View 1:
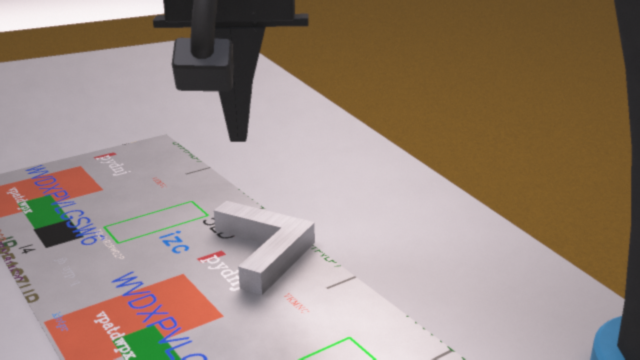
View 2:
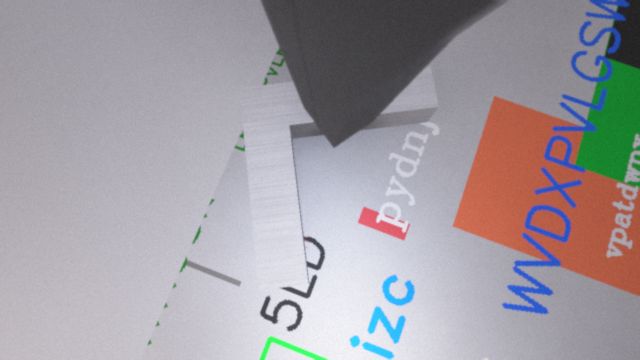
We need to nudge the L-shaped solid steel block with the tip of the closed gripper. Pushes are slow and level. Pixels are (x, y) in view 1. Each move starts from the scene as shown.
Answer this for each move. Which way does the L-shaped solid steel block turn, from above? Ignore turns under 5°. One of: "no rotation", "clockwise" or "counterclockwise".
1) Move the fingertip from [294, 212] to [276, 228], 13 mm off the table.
no rotation
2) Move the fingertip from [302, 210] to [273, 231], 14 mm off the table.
no rotation
